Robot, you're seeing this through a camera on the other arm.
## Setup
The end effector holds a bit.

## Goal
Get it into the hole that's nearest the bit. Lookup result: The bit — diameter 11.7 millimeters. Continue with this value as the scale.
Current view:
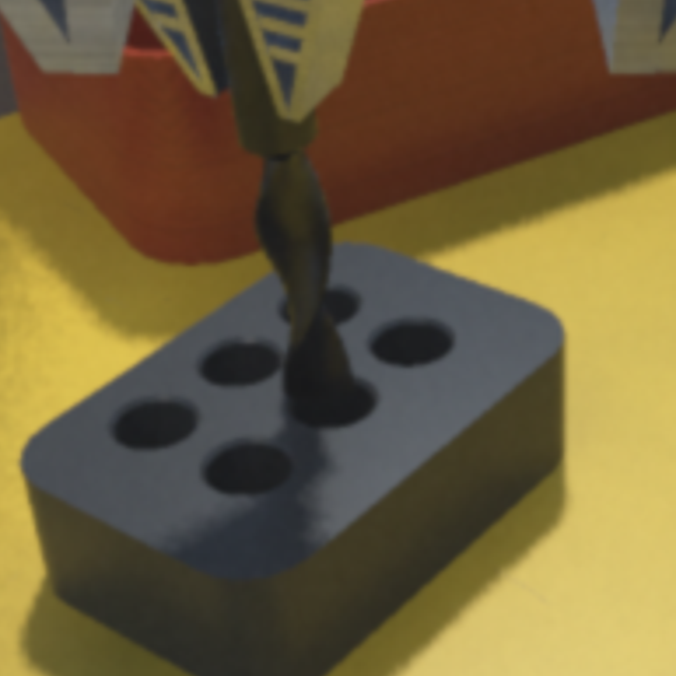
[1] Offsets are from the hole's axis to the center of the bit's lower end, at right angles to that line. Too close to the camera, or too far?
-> Too far.

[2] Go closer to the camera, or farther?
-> Closer.

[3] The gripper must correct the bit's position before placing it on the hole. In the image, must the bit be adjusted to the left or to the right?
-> To the right

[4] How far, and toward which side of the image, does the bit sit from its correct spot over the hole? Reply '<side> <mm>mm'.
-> left 2mm

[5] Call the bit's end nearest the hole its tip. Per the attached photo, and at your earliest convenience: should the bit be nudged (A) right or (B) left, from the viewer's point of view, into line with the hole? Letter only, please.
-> A

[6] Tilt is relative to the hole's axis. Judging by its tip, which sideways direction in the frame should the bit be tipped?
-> Left

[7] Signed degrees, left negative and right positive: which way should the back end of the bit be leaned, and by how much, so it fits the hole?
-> +2°
